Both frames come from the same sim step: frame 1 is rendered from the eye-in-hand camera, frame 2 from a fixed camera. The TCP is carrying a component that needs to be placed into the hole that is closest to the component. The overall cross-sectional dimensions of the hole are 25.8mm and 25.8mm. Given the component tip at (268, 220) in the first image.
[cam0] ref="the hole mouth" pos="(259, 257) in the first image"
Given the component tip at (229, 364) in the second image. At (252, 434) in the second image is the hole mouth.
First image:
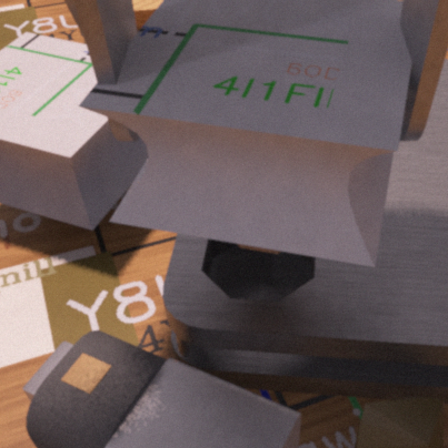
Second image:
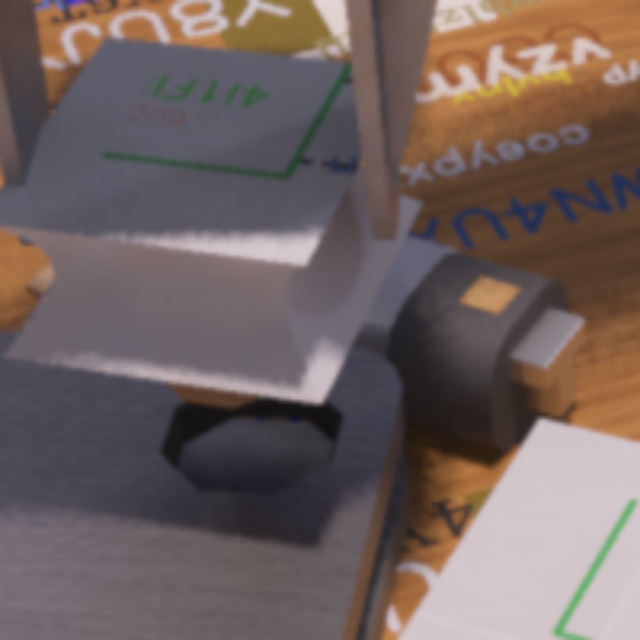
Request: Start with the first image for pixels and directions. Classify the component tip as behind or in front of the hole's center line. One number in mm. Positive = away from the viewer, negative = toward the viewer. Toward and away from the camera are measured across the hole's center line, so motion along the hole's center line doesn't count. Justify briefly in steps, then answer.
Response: The first image: leading end at (268, 220), hole at (259, 257)
The second image: leading end at (229, 364), hole at (252, 434)
Let g be the gap along the axis, d the offset away from the first image's camera, and s the offset to the right in the first image
s ≈ 2.2 mm
In the first image it looks 8.3 mm out along the axis: 0.69 g + 0.73 d - 0.01 s = 8.3
In the second image it looks 11.1 mm out along the axis: 0.77 g - 0.63 d + 0.12 s = 11.1
Solving: g = 13.2 mm, d = -1.1 mm
Final answer: -1.1

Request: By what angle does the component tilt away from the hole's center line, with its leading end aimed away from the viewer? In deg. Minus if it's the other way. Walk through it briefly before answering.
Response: If it were straight, the component would be seen about 47° from end-on
It's seen about 47° from end-on
Its upper end leans 47 - 47 = 0°
Final answer: 0

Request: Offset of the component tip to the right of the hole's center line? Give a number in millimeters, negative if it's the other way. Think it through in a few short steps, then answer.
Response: Leading end at (268, 220), hole at (259, 257)
Gap along the axis ≈ 13.2 mm
Pushed straight in, it lands at (268, 260)
Its miss has a component of 9.1 px to the right
Scale that way ≈ 4.11 px/mm
Offset = 9.1 / 4.11 = 2.2 mm
Final answer: 2.2
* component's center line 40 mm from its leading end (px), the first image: (269, 54)
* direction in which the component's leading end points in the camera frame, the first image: [0.00, 0.66, 0.75]
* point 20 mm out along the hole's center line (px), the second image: (238, 333)
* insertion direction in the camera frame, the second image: [0.10, 0.81, 0.57]
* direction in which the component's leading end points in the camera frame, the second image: [0.10, 0.81, 0.57]
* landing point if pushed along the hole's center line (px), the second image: (238, 430)
